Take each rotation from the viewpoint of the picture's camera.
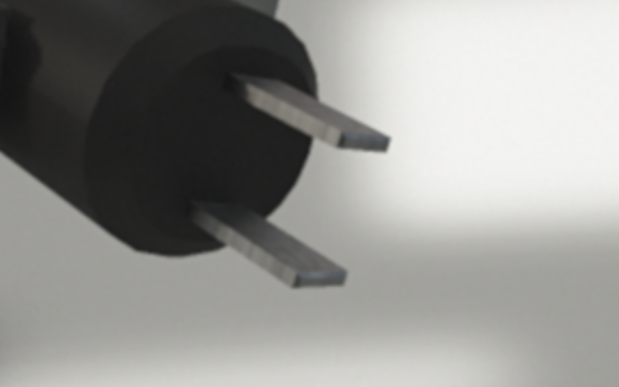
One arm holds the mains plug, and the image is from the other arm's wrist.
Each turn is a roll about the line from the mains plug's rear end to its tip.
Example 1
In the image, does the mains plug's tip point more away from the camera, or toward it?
Toward
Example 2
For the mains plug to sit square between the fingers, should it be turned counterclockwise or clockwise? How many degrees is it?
Counterclockwise, 5°
